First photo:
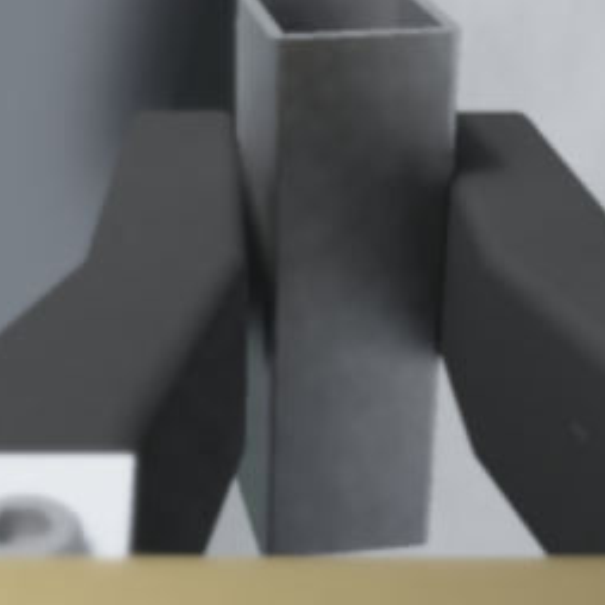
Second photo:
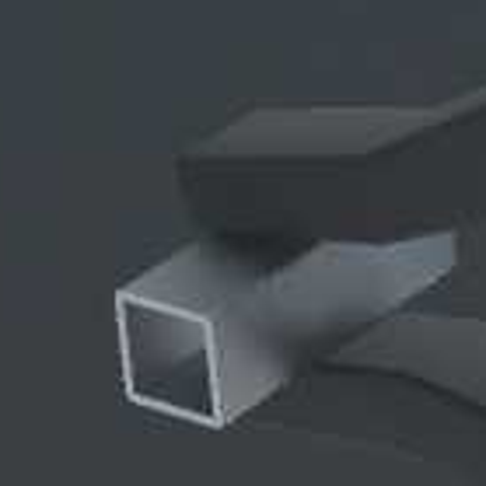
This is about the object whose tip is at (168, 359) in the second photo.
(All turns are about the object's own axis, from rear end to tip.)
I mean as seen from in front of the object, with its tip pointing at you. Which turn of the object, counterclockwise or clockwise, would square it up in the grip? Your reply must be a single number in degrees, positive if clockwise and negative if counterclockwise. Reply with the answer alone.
-9
